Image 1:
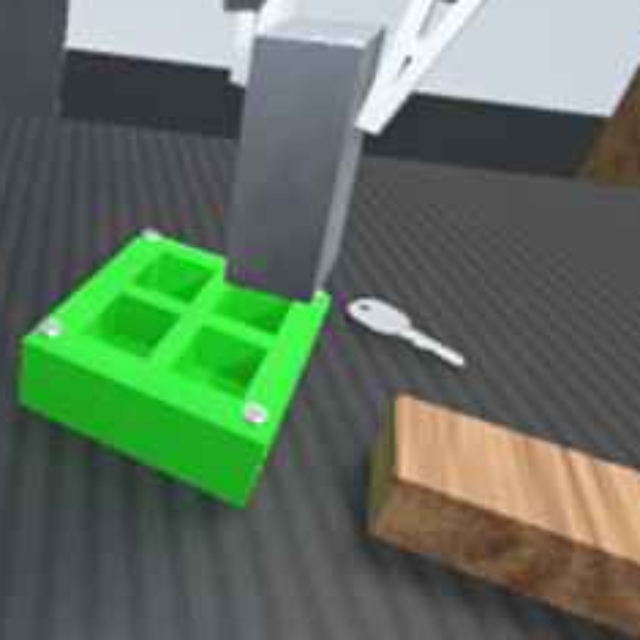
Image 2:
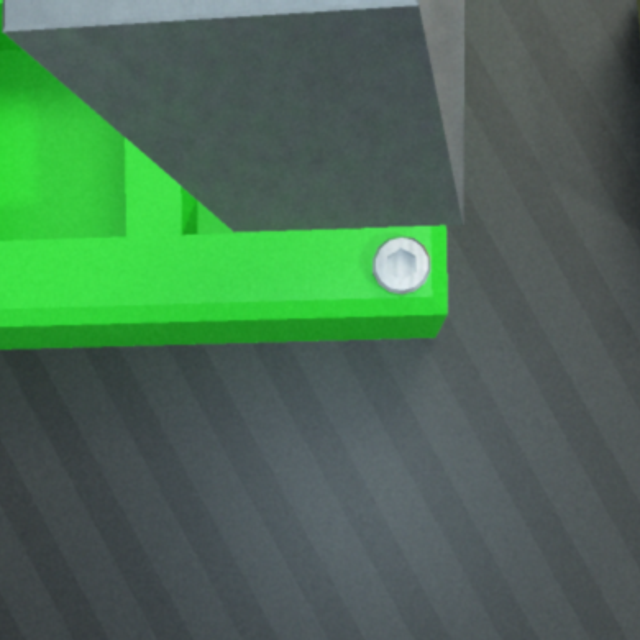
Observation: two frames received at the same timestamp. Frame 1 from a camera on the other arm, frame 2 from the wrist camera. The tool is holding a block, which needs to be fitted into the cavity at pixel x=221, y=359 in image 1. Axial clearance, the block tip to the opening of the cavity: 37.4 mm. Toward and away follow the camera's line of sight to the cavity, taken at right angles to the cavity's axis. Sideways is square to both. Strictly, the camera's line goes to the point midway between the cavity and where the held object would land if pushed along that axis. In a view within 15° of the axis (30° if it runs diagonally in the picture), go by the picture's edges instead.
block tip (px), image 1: [281, 270]
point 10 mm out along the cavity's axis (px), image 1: [229, 331]
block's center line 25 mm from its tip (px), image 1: [298, 173]
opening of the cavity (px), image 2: [270, 111]
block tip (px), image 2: [347, 75]
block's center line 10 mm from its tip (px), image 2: [332, 38]
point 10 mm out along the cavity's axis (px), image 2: [264, 85]
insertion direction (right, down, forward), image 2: [0.07, 0.00, 1.00]
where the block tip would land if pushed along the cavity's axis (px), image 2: [350, 174]
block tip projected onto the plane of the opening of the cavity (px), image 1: [244, 386]
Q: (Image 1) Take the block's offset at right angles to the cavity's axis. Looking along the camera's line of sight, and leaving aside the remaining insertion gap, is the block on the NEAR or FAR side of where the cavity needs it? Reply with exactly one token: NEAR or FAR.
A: NEAR
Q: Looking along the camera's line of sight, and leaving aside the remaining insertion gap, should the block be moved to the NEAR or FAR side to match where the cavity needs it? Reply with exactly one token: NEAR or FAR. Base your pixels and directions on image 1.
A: FAR
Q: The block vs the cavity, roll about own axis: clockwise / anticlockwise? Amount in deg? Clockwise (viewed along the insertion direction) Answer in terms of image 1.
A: 1° clockwise
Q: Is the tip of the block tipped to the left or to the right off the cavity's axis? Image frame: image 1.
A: right
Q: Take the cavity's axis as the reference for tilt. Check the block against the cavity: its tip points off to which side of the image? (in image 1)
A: Right
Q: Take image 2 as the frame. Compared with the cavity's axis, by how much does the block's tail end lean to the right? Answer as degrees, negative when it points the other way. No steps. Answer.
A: -7
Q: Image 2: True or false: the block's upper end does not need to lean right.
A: false
